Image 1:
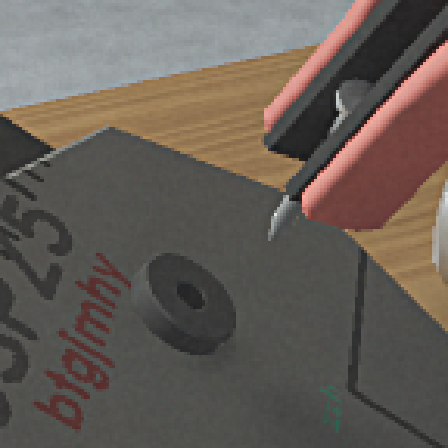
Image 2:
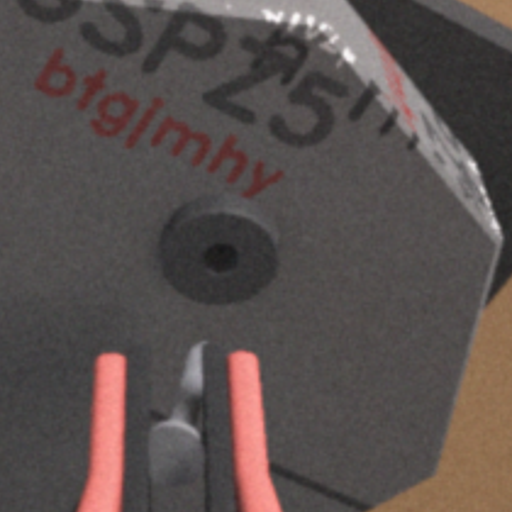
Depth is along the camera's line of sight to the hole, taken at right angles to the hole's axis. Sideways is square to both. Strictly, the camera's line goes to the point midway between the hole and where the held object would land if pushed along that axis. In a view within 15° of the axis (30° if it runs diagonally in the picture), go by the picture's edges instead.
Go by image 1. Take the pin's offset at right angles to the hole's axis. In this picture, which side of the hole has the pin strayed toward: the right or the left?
It has strayed toward the right.
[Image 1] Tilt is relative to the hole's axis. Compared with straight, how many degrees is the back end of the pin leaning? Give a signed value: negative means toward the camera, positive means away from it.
-18.5°
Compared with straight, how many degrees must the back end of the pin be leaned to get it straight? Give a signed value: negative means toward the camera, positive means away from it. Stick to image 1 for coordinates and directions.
+18.5°
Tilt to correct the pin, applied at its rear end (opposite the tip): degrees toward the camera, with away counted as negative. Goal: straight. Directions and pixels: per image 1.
-18.5°
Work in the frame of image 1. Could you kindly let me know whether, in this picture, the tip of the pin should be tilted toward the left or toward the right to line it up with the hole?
The tip should be tilted toward the left.
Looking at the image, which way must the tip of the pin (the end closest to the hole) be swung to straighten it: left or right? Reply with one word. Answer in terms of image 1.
left
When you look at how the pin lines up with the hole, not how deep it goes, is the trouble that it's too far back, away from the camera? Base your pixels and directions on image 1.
No
